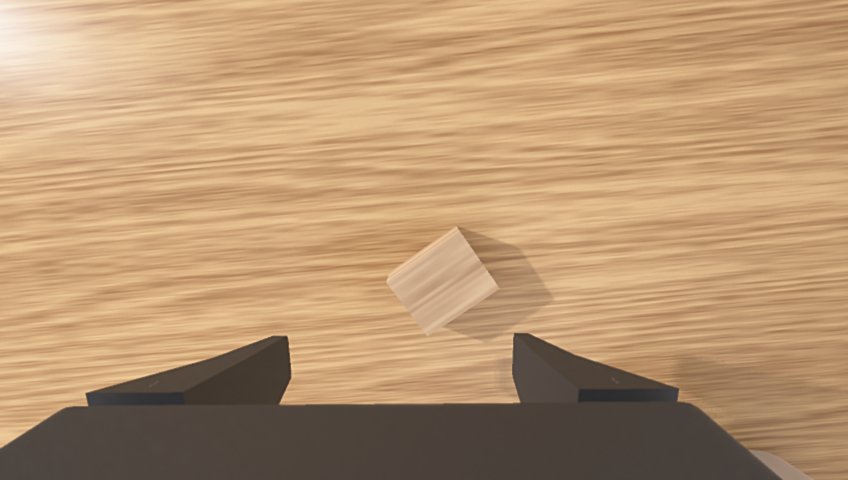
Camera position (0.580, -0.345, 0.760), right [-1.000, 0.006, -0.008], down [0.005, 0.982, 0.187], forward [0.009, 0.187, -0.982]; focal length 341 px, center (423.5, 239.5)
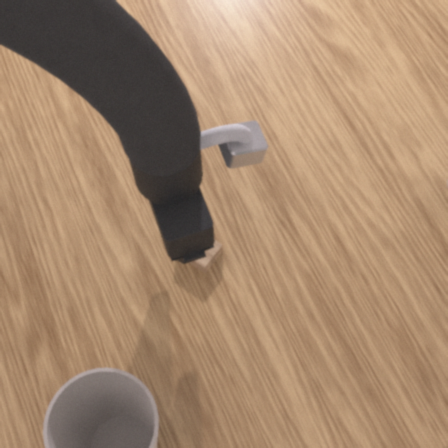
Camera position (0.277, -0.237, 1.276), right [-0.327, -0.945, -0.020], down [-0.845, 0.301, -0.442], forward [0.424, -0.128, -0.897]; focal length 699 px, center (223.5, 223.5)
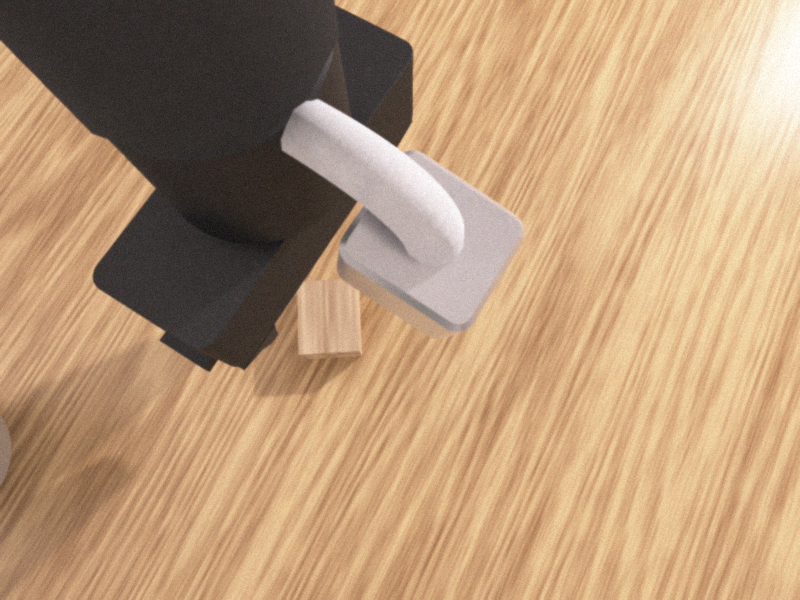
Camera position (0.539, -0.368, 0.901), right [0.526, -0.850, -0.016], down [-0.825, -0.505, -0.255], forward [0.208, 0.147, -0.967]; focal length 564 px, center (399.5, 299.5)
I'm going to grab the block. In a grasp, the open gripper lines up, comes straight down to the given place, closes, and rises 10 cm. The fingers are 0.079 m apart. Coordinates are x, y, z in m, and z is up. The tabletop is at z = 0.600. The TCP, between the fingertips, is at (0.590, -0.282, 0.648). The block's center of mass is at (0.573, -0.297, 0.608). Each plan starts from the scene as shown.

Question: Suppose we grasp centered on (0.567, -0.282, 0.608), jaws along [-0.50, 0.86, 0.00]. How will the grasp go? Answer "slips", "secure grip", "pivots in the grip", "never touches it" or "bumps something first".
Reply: secure grip

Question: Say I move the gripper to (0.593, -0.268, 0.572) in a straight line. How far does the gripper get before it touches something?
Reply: About 0.050 m

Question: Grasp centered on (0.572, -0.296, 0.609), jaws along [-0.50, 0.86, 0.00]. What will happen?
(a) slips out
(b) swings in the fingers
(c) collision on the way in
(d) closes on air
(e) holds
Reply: e

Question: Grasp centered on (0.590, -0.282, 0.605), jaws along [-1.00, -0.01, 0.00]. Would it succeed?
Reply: No.

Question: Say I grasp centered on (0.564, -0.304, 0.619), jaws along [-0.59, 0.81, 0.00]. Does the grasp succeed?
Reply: No

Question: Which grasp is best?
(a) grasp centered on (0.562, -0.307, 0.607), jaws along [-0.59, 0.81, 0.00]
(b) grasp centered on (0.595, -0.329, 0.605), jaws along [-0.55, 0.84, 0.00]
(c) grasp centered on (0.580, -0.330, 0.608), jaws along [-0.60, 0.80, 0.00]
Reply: (a)

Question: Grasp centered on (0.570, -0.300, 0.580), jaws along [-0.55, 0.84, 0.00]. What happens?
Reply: A finger hits the table on the way in.

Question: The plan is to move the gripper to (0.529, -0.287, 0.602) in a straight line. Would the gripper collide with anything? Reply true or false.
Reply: true

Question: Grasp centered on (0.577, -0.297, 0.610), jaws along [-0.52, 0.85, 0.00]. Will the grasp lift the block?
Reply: Yes.

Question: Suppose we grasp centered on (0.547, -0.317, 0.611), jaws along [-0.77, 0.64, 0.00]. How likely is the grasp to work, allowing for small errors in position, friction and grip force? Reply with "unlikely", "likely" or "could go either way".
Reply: unlikely
